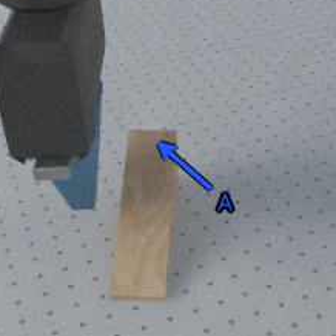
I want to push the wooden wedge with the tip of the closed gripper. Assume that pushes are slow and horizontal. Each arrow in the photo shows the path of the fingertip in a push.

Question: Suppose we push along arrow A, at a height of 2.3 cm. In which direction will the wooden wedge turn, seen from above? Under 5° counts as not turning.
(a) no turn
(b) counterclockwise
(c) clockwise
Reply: b
